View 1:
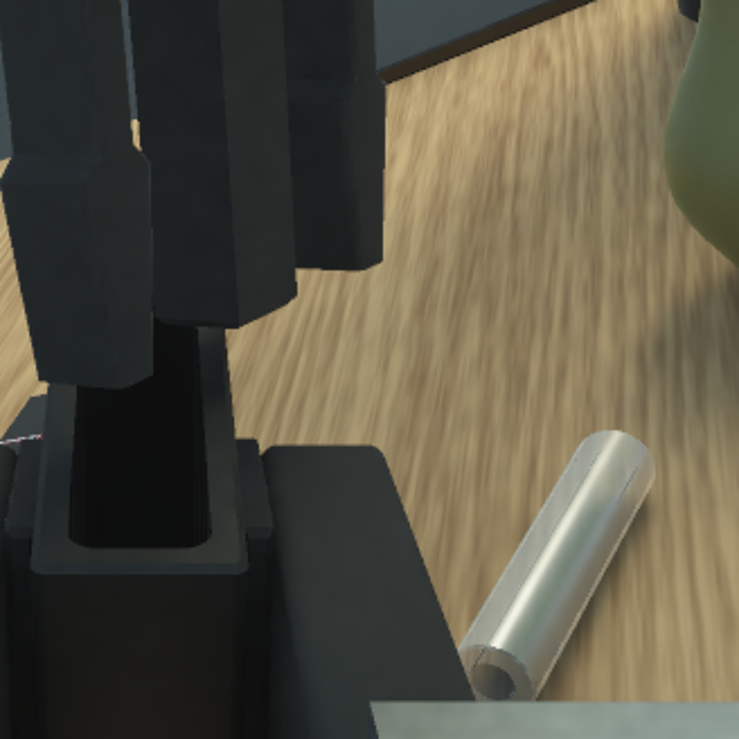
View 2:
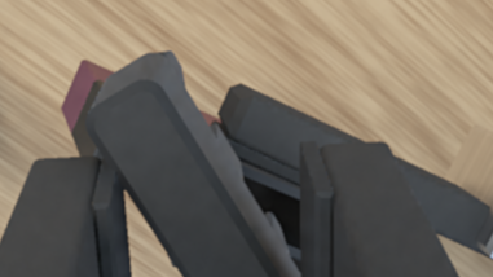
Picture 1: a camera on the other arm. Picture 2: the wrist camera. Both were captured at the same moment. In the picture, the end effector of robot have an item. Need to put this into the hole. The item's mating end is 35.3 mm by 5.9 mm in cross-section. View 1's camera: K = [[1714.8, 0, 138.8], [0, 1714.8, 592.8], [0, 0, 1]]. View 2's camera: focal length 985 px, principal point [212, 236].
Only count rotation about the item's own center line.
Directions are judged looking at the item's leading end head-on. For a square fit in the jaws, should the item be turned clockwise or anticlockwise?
Anticlockwise
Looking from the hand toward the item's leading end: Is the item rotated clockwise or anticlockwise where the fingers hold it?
Anticlockwise
